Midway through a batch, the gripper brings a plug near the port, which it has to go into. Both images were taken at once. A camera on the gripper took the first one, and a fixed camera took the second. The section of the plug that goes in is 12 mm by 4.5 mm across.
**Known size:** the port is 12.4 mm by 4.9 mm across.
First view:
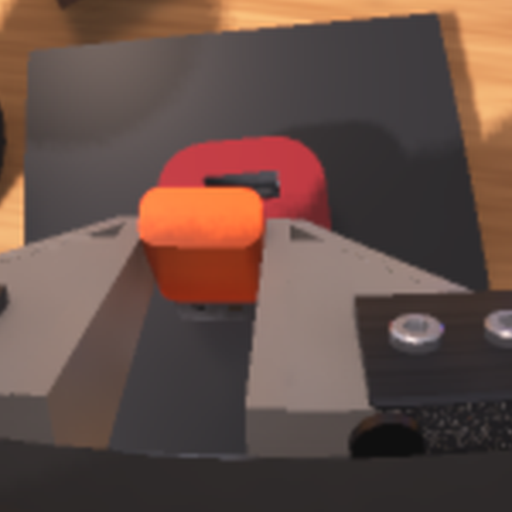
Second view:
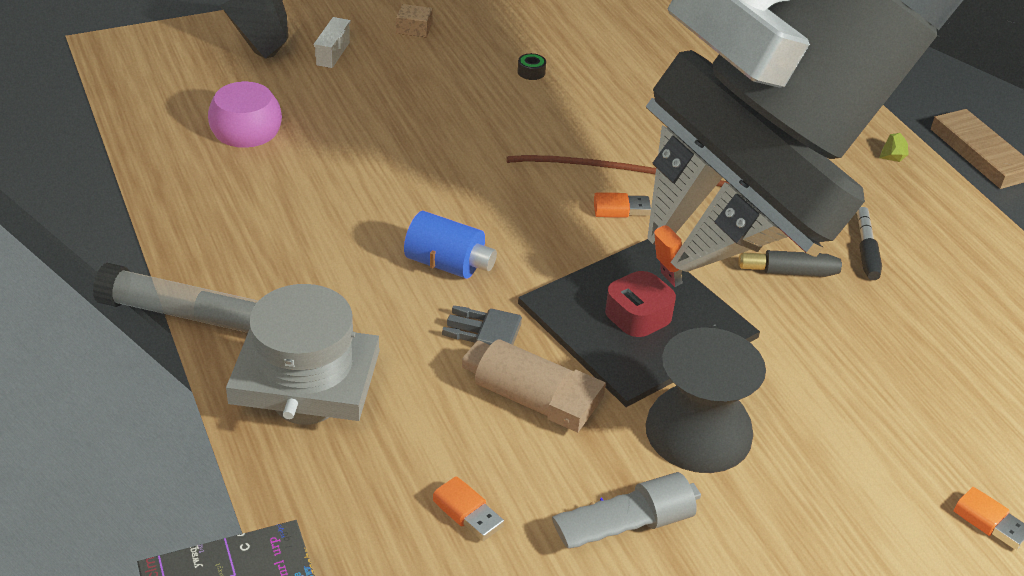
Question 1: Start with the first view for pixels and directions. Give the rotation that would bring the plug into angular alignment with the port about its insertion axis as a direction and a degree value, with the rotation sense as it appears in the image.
anticlockwise 6 deg
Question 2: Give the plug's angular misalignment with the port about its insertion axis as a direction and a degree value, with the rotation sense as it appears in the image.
clockwise 6 deg
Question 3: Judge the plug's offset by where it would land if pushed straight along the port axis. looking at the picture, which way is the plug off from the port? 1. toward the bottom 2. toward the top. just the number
1
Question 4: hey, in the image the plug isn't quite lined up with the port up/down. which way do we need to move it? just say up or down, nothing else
up
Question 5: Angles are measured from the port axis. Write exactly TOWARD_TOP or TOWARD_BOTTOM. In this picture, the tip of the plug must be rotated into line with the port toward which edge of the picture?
TOWARD_TOP
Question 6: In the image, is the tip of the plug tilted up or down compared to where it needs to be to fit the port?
down
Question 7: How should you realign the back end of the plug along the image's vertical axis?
Tilt it down
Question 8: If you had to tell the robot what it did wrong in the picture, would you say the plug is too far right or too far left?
I'd say it's too far left.
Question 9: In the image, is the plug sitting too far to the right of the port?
No
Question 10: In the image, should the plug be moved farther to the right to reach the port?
Yes
